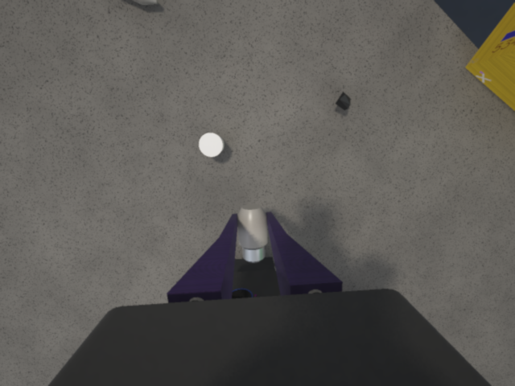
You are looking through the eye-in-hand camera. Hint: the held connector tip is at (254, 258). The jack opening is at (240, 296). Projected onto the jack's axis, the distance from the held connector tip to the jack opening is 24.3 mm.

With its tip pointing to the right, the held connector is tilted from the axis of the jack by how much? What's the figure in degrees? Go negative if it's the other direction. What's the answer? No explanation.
0
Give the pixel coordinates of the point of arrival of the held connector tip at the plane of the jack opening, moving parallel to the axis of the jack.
(255, 286)
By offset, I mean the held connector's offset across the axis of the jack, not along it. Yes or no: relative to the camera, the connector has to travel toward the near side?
Yes
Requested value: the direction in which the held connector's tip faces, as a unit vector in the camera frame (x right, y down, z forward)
[0.04, 0.97, 0.23]
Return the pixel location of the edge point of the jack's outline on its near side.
(240, 305)
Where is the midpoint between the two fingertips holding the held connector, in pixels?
(252, 216)
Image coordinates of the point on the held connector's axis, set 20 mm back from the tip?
(252, 234)
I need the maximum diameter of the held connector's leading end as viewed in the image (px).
15
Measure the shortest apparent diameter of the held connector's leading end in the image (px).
8
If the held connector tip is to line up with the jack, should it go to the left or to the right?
Left
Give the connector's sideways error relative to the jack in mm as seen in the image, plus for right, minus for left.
+12.2 mm
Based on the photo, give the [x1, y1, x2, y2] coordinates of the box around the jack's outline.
[228, 289, 251, 305]
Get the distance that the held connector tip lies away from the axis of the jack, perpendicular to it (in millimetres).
15.8
